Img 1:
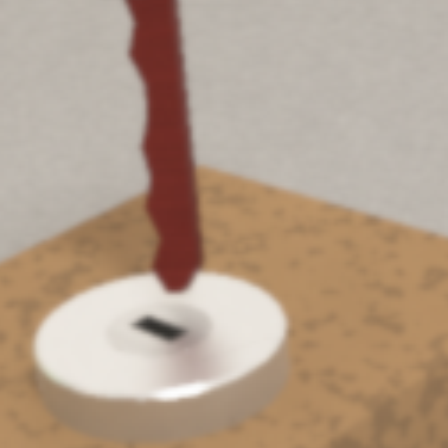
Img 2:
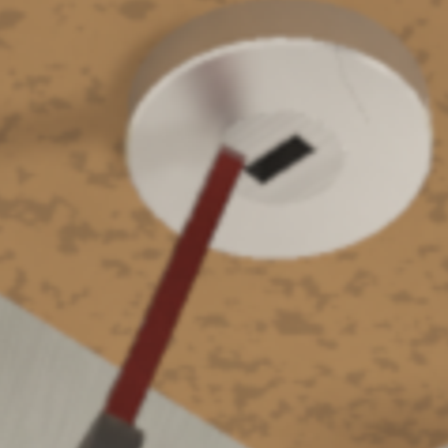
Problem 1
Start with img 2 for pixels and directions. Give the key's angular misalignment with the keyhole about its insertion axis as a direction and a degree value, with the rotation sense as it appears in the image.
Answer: anticlockwise 26 deg

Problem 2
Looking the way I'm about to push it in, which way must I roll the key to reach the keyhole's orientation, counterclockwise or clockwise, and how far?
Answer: Clockwise, 26°.

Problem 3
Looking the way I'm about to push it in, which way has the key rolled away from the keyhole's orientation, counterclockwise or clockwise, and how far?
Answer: Counterclockwise, 26°.

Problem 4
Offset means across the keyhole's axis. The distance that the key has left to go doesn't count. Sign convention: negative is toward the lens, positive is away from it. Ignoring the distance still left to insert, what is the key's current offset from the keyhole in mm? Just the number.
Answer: -2.7

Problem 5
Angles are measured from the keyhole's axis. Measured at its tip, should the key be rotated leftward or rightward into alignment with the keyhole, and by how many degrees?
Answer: Leftward, 17°

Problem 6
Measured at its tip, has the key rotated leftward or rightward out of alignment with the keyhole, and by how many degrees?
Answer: Rightward, 17°

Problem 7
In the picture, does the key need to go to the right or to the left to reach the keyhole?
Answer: It needs to go to the right.

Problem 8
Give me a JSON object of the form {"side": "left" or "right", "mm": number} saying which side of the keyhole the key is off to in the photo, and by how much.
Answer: {"side": "left", "mm": 4.5}
